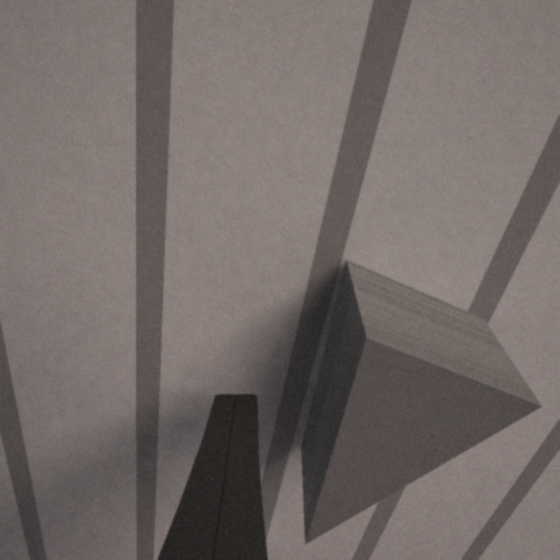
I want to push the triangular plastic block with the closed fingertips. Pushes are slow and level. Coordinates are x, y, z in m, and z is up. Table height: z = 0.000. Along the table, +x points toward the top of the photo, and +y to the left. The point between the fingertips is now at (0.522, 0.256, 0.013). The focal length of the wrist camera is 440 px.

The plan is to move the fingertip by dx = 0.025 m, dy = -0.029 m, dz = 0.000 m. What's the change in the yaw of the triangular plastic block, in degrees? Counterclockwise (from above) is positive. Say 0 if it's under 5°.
-22

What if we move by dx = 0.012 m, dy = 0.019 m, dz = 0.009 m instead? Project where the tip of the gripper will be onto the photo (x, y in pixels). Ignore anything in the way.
(133, 397)

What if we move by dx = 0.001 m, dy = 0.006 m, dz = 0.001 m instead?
(212, 407)
